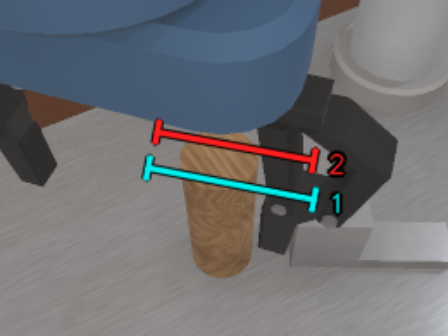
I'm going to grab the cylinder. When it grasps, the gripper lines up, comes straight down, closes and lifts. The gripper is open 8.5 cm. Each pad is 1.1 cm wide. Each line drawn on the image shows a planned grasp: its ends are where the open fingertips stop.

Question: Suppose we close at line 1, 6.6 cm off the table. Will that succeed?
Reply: Yes.
